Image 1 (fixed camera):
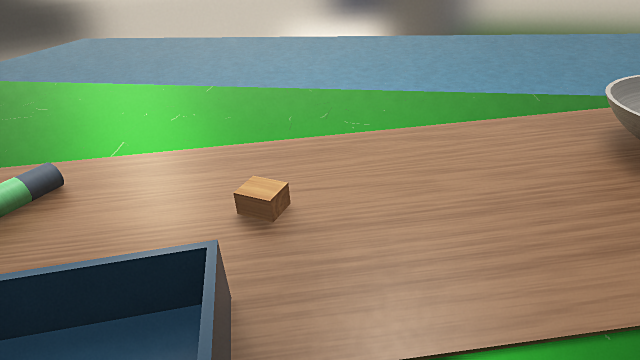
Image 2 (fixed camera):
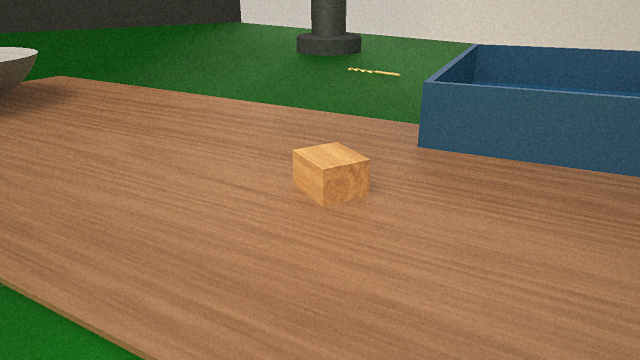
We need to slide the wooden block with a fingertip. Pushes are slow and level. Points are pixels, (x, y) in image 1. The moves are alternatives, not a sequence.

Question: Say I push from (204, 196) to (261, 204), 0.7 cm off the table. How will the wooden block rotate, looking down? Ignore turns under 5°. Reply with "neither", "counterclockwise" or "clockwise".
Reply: counterclockwise

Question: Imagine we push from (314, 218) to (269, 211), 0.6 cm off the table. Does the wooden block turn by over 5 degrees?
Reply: Yes

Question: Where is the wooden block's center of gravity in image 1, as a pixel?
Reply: (262, 198)

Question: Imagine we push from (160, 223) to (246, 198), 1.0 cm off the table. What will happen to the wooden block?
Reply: It slides, and turns clockwise by about 15° (seen from above).

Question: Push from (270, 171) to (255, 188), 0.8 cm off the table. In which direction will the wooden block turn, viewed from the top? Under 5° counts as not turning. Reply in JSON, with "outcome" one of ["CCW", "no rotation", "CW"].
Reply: {"outcome": "CCW"}

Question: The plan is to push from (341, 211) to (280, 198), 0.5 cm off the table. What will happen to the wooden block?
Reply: It slides, and turns counterclockwise by about 15° (seen from above).
